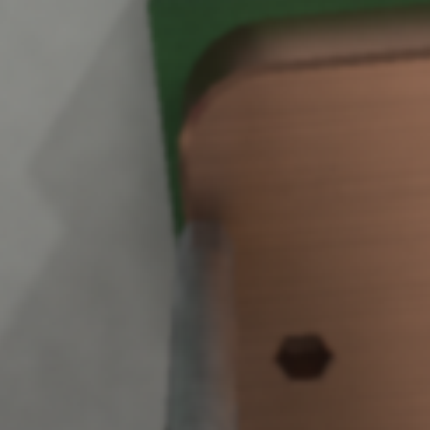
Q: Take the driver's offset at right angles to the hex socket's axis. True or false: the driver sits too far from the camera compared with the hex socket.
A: False
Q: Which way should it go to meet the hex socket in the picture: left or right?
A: Right
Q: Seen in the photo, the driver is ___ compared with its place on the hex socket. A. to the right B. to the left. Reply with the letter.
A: B
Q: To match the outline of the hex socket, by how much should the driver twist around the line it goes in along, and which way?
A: Anticlockwise, 6.7°.
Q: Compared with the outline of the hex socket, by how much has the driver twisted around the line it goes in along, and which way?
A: Clockwise, 6.7°.
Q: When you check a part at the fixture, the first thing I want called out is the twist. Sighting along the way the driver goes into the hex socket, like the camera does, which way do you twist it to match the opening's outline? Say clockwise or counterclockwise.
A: counterclockwise
